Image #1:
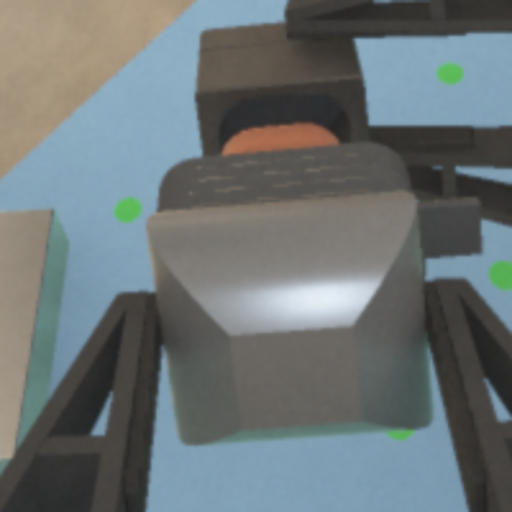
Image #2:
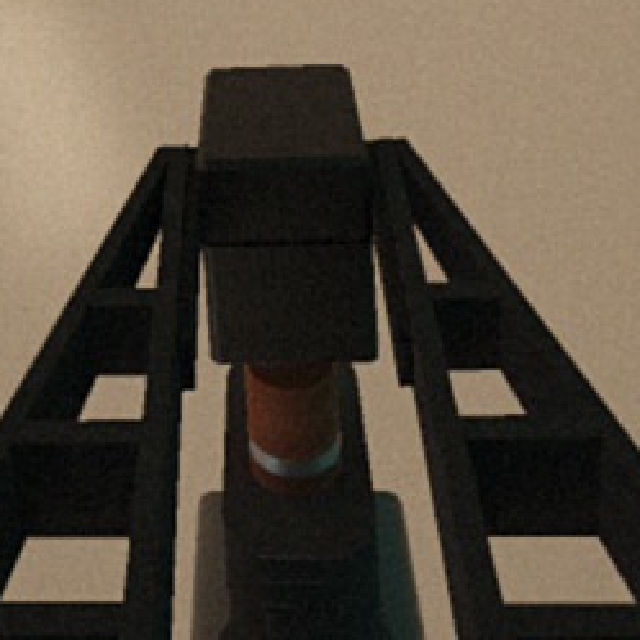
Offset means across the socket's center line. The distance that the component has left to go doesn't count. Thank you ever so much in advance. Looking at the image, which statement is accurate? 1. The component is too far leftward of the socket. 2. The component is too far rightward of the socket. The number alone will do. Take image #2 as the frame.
1
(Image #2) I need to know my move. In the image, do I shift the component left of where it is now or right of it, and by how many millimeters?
Right of it, 0.6 mm
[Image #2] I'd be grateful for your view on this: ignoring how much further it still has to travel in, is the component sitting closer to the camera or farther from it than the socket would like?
farther
